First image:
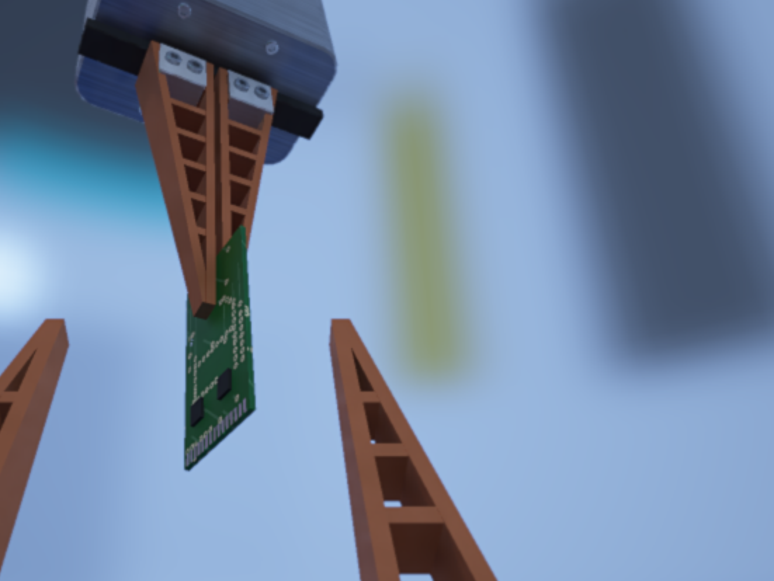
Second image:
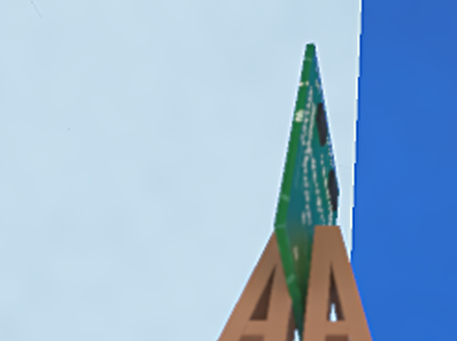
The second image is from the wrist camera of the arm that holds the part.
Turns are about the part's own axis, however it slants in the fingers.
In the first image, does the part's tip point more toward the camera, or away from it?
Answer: toward
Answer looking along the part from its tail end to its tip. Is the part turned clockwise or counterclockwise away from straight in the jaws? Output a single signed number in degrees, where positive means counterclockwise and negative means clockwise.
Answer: +7
